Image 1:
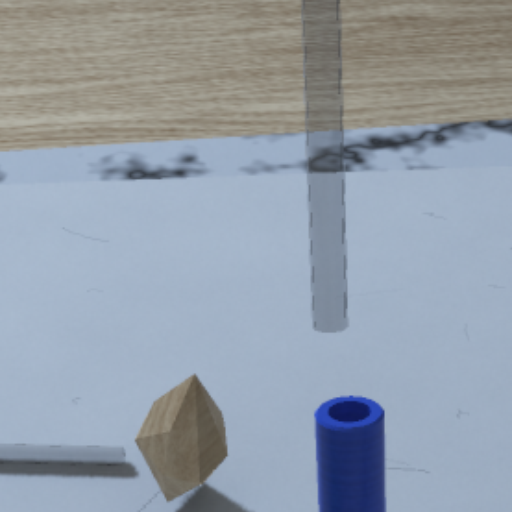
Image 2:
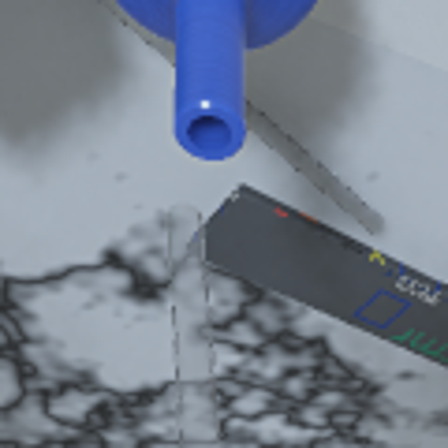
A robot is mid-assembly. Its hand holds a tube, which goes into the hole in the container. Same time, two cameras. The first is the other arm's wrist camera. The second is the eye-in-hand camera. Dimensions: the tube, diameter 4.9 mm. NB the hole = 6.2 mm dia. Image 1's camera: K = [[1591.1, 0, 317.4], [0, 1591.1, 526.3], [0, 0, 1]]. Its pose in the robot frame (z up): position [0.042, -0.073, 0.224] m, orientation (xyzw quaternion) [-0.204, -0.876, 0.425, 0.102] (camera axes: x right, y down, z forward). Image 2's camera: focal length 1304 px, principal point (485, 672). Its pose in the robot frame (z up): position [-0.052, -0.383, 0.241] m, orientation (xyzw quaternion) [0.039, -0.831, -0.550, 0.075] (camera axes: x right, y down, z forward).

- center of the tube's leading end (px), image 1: (330, 326)
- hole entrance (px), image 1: (349, 411)
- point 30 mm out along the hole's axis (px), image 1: (343, 213)
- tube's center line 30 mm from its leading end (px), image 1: (323, 102)
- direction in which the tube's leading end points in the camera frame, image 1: [0.03, 0.90, 0.44]
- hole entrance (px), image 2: (209, 134)
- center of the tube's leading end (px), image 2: (184, 218)
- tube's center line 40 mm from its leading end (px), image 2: (199, 426)
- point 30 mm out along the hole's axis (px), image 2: (209, 291)
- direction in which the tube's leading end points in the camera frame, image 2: [-0.17, -0.82, 0.55]
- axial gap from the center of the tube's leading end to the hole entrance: 15.0 mm
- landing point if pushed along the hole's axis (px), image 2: (185, 143)
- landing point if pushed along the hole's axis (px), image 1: (333, 422)
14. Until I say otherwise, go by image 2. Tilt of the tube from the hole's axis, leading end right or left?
left
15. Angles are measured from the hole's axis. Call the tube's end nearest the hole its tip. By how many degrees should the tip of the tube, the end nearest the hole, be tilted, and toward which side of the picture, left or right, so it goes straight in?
3° to the right
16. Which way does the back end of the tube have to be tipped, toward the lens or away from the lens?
Away from the lens
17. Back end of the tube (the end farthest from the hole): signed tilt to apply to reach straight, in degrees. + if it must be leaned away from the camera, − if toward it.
7°
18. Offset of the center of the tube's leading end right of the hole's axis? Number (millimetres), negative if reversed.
-3.3
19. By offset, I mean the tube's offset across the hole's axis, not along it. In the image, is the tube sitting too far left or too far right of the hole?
Left
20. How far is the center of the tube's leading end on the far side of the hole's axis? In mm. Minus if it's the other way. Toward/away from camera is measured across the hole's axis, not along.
1.9
